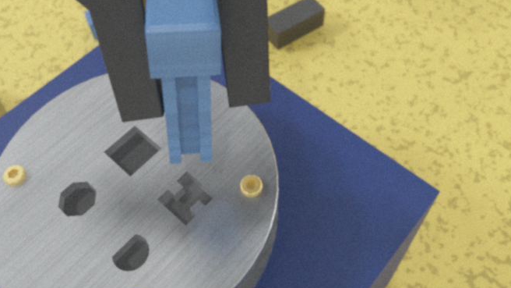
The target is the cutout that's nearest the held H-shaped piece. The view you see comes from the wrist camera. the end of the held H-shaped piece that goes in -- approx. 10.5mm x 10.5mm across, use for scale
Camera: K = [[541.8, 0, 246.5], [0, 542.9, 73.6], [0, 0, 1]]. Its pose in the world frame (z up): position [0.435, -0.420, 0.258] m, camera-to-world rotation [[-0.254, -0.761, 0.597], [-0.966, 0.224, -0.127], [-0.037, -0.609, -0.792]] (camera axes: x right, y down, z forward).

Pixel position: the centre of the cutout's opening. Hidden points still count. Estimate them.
(186, 197)
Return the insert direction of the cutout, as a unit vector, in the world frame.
[0.00, 0.00, -1.00]
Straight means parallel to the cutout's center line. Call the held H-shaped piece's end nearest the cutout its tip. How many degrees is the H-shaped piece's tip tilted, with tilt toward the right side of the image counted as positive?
-7°
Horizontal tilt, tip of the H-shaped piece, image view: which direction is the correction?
Right
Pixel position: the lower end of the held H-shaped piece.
(190, 146)
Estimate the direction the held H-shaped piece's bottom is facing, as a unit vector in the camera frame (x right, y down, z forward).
[-0.03, 0.75, 0.66]
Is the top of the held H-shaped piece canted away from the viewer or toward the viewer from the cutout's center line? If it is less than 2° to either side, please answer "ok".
away
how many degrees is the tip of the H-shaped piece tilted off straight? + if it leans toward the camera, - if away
+9°
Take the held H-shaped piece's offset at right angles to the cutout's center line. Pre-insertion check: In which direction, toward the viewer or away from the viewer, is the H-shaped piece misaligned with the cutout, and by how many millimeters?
Away from the viewer, 2.8 mm
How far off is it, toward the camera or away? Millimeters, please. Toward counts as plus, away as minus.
-2.8 mm
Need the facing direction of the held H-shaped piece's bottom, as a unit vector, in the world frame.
[-0.17, 0.11, -0.98]
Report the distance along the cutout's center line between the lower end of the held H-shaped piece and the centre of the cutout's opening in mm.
21.7 mm
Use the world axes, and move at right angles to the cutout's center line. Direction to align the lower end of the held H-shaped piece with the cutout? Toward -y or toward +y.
+y
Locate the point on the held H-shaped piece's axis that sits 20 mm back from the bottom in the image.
(186, 89)
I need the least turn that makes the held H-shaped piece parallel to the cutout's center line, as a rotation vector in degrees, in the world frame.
[-6, -10, 0]
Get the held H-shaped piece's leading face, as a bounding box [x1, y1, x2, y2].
[169, 130, 211, 163]
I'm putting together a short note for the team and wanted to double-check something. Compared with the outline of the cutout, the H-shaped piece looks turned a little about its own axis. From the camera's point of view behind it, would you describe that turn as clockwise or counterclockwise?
Clockwise
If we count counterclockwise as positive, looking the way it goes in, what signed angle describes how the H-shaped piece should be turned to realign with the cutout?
41°
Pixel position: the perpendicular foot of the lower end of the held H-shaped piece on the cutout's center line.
(175, 160)
